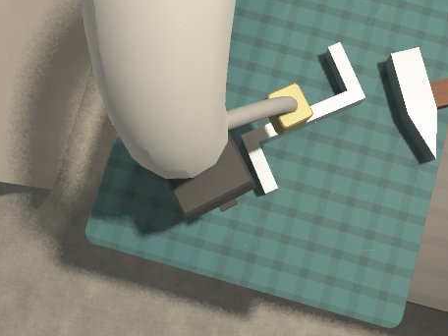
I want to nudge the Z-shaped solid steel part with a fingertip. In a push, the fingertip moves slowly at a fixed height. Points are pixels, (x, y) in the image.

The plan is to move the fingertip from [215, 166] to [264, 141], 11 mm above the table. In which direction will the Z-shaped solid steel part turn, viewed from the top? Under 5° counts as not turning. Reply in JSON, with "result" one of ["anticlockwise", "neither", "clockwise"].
{"result": "neither"}
